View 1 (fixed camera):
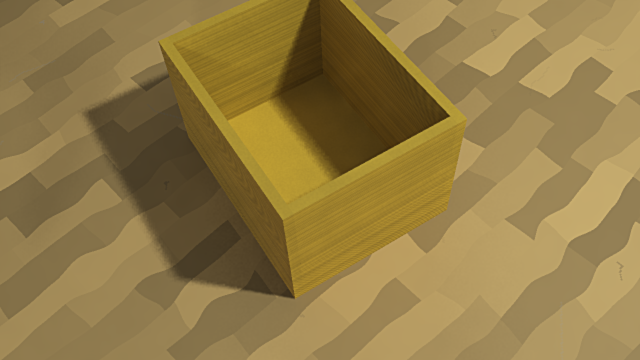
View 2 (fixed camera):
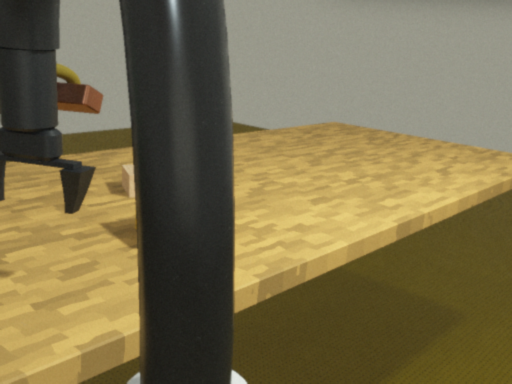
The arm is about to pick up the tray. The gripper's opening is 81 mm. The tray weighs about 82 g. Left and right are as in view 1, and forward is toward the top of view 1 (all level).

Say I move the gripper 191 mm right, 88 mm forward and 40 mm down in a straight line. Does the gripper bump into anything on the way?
Yes.
